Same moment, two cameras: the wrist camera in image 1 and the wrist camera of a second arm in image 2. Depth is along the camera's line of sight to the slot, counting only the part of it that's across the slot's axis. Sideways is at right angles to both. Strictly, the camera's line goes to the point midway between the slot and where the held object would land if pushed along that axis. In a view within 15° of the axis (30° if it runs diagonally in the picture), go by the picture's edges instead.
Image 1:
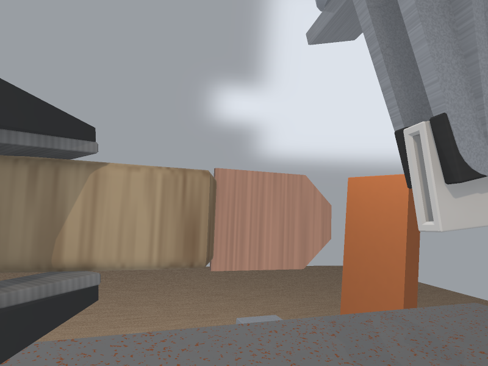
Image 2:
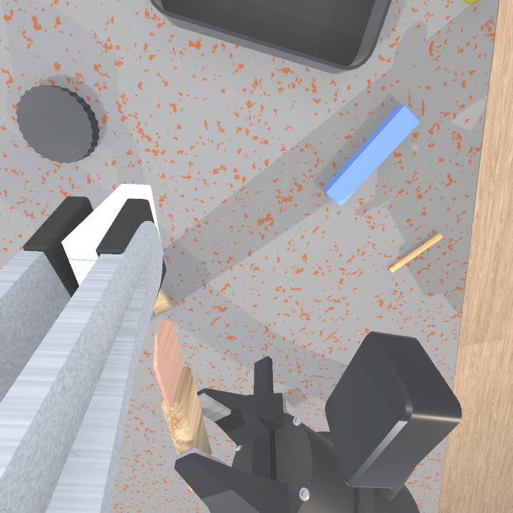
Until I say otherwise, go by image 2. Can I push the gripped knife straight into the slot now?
No. Swing the gripped knife's rear end 2° left and 9° farther from the camera, pivoting on its tip. Roll it 3° counterclockwise, as seen from its rear end. Move the gripped knife 4.6 mm left and 8.4 mm closer to the camera. Then guide it straight in.
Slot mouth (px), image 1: [420, 177]
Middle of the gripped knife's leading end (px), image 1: [330, 222]
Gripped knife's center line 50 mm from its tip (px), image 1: [126, 216]
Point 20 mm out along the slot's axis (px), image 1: [357, 183]
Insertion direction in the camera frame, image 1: [0.97, -0.07, 0.22]
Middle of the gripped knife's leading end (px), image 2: [159, 326]
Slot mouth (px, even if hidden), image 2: [133, 283]
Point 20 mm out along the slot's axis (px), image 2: [145, 329]
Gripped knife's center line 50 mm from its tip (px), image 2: [184, 412]
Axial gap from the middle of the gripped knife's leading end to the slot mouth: 29.4 mm
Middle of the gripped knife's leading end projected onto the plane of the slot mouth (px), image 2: [145, 263]
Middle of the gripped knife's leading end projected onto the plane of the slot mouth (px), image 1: [426, 211]
